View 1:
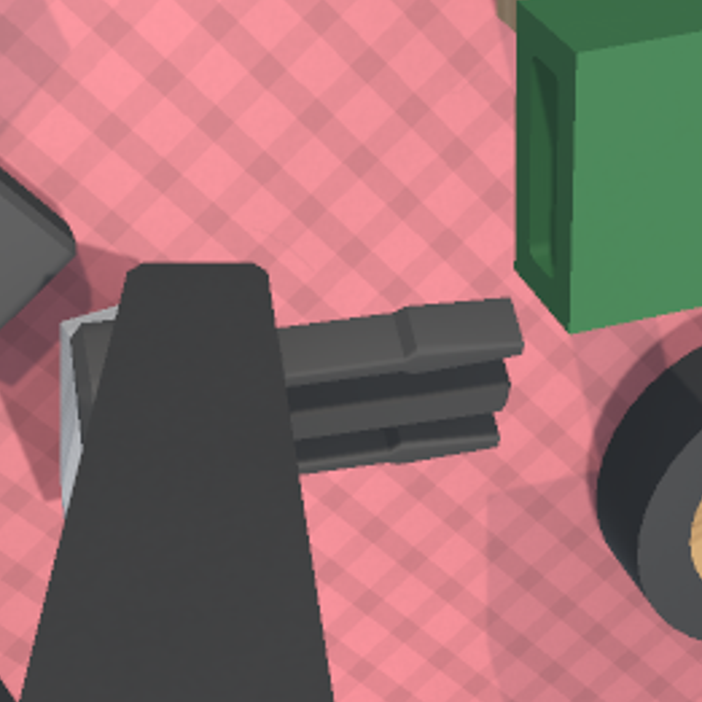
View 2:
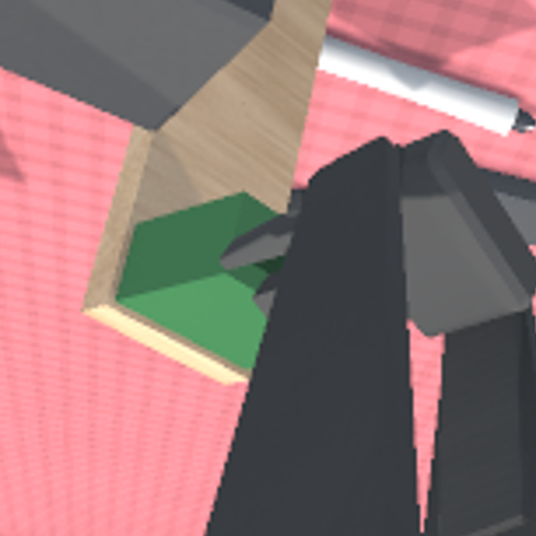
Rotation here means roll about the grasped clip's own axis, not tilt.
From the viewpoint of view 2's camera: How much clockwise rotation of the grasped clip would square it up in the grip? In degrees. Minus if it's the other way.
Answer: -15
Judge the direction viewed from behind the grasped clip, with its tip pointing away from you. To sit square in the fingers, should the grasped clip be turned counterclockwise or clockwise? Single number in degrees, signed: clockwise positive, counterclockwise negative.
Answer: -15
